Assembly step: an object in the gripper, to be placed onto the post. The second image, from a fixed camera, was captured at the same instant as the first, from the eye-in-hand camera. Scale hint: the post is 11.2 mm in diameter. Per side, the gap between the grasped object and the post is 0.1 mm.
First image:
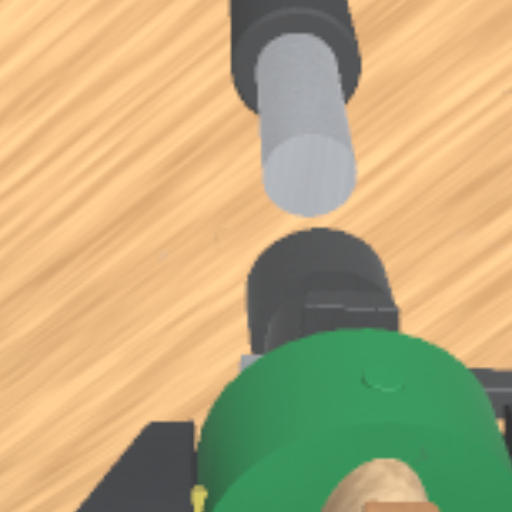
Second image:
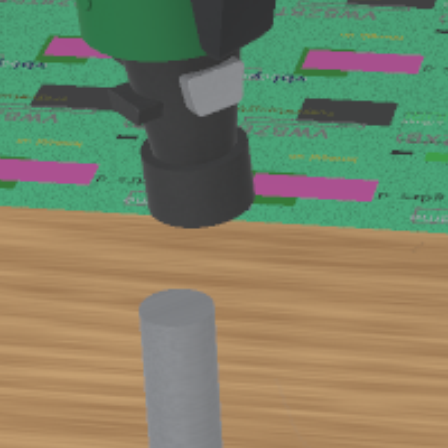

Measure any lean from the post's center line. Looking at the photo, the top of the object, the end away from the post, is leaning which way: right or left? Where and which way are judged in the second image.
left
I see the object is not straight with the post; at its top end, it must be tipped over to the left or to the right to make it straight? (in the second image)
It must be tipped to the right.
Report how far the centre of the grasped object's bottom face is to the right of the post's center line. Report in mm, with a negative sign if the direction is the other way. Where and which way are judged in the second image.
5
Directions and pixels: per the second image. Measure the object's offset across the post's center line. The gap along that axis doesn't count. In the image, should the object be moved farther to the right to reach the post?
No
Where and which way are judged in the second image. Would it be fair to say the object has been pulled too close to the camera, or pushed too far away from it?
pushed
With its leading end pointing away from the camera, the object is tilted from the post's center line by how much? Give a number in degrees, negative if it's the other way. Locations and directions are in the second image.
0
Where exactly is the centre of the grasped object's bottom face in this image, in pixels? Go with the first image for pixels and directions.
[316, 289]
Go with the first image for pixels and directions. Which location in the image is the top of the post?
[310, 176]
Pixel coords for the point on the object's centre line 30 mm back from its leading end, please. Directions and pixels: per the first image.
[348, 458]
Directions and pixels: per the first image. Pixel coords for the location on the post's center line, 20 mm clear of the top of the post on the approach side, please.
[321, 269]
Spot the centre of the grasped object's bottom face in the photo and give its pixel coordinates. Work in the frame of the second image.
[201, 202]
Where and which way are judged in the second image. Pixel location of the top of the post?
[176, 307]
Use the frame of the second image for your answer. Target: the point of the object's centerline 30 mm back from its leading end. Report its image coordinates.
[176, 14]
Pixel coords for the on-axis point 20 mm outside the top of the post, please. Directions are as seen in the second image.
[168, 187]
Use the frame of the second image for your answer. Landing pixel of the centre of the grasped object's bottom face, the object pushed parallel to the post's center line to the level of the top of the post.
[207, 294]
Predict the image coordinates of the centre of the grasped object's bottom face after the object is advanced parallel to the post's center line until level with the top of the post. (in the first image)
[308, 217]
